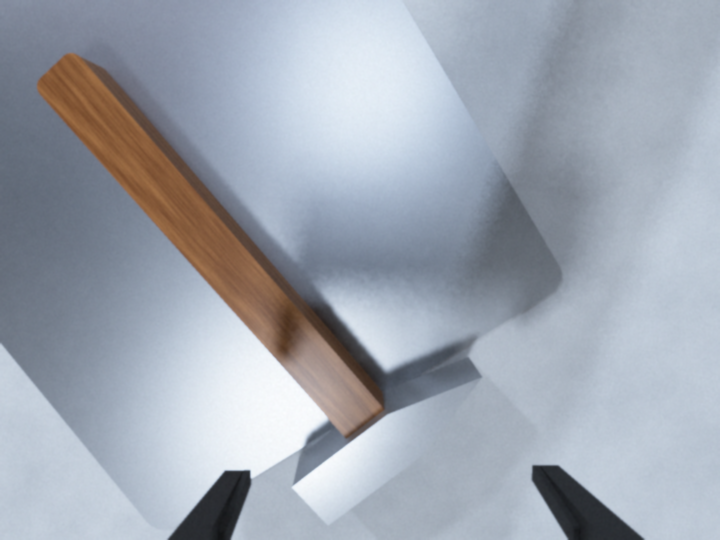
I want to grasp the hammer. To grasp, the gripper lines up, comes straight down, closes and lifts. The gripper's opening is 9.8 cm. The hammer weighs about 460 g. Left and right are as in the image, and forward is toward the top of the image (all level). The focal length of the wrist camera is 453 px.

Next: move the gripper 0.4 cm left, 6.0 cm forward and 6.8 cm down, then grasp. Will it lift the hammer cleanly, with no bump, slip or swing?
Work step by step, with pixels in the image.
Open fingertips: (272, 274) and (478, 271)
Their height above the table: 0.4 cm
Way in: a finger hits the hammer at (261, 275).
Answer: No.
